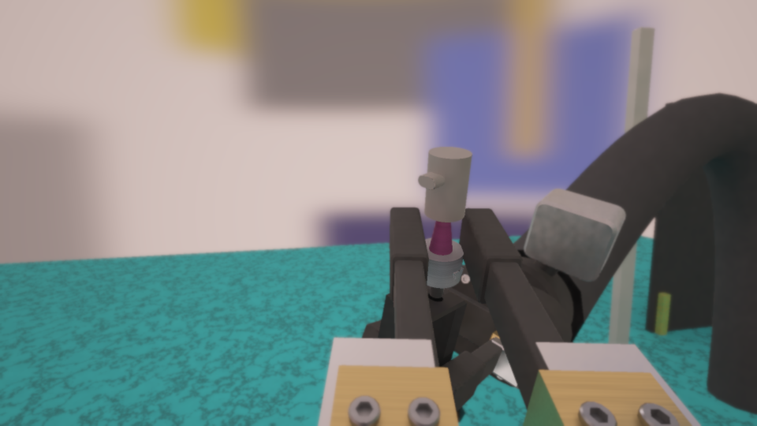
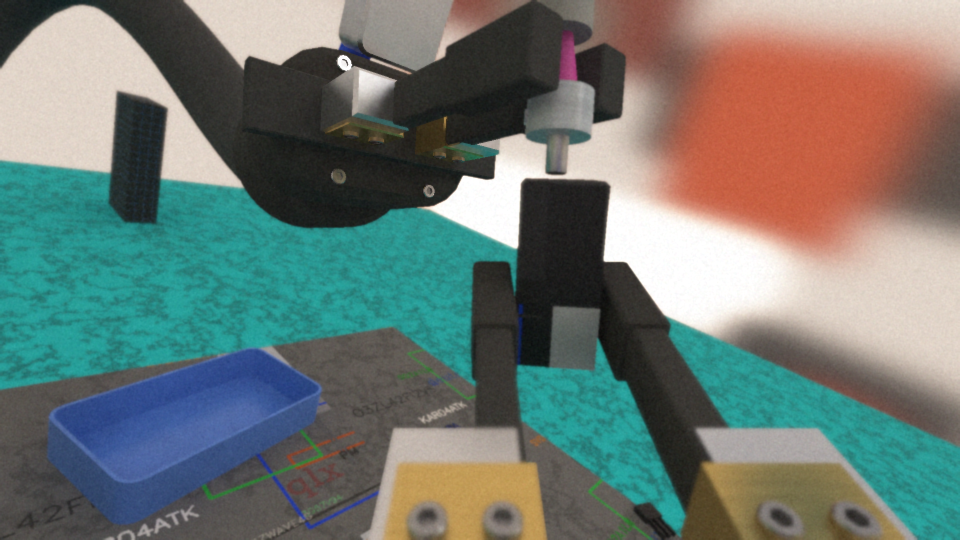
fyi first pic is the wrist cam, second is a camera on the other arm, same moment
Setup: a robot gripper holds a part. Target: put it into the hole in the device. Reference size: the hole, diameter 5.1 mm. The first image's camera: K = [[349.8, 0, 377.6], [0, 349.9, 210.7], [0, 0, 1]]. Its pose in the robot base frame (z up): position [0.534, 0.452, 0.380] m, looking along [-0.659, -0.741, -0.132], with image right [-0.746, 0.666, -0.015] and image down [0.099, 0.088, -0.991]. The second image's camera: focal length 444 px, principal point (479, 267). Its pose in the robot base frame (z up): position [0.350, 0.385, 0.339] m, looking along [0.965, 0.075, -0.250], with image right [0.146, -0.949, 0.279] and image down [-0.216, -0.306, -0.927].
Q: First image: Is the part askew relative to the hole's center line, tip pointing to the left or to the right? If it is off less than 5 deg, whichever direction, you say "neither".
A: Right
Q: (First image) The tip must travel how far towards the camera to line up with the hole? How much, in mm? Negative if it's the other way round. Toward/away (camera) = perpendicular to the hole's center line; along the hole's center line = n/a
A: 0
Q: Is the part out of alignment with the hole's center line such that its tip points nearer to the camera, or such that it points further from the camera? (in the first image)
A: Further
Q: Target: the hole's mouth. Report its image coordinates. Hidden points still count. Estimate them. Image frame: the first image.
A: (435, 296)
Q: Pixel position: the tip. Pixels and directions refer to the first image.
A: (436, 293)
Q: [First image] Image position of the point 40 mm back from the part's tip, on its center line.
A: (447, 178)
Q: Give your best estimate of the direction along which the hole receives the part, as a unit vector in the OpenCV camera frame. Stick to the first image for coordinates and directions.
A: [-0.15, 0.93, 0.32]
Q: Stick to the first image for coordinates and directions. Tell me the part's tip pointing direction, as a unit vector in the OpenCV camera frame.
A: [-0.01, 0.90, 0.44]
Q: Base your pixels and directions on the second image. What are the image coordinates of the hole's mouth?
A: (555, 179)
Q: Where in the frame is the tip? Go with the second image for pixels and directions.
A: (555, 173)
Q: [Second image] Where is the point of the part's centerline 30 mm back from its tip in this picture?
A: (564, 30)
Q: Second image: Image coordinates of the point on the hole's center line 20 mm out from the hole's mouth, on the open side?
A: (561, 79)
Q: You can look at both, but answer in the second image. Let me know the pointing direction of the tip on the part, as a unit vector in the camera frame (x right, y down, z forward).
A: [-0.06, 1.00, 0.03]
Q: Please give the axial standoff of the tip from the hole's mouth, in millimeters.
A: 1 mm
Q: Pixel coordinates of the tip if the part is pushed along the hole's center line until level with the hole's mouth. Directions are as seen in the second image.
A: (555, 179)
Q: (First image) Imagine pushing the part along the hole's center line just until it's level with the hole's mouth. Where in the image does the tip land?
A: (435, 296)
